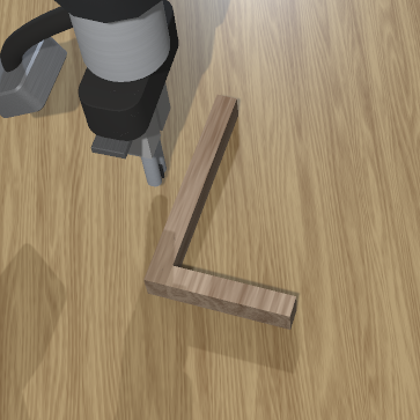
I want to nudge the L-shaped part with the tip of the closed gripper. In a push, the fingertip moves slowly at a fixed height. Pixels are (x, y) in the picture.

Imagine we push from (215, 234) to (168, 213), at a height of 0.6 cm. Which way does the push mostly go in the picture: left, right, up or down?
left

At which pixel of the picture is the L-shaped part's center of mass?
(206, 228)

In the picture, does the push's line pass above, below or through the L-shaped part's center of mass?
Through it

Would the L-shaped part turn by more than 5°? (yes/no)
no
